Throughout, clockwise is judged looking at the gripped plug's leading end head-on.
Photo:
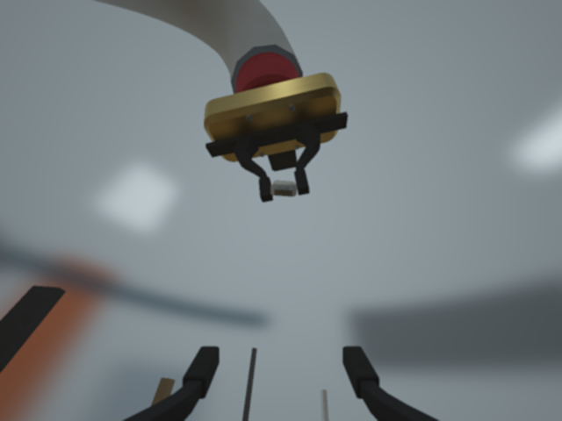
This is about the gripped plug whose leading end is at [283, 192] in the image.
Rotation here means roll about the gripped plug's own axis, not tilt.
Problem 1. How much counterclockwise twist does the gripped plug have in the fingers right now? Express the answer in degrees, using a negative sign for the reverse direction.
-15.6

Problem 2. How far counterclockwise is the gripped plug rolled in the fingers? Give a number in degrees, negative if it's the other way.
-15.6
